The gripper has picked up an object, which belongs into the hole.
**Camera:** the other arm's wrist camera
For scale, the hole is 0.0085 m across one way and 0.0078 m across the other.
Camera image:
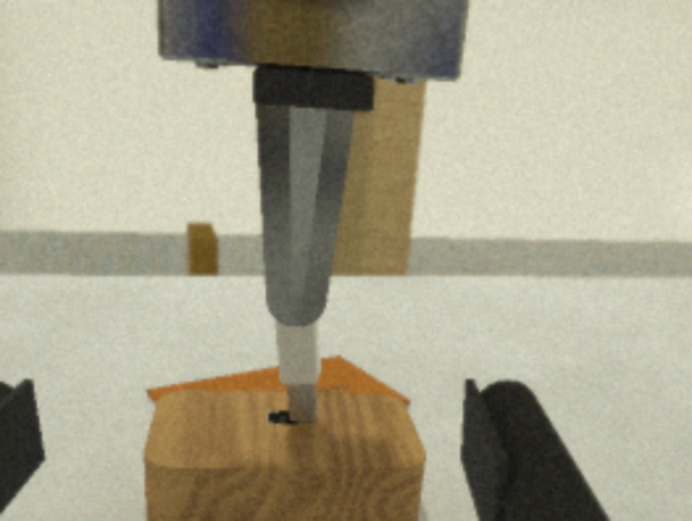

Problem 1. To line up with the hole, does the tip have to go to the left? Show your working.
Tip at (303, 416), hole at (282, 417)
Gap along the axis ≈ 0.6 mm
Pushed straight in, it lands at (303, 418)
Its miss has a component of 20.8 px to the right
Scale that way ≈ 3.56 px/mm
Offset = 20.8 / 3.56 = 5.8 mm
So: yes
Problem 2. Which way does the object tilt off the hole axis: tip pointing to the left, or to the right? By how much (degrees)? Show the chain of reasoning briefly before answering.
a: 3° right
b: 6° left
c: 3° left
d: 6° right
Tip at (303, 416)
20 mm back along its center line: (298, 349)
If it were straight, that would be at (307, 350)
The difference has a component of 8.3 px to the left
At about 3.69 px/mm, that's 8.3 / 3.69 = 2.2 mm
Its back end leans asin(2.2 / 20) = 6° that way, so its tip points to the right
So: d
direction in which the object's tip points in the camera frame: [0.04, 0.93, 0.36]
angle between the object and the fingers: 7°
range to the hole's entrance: 21.1 cm
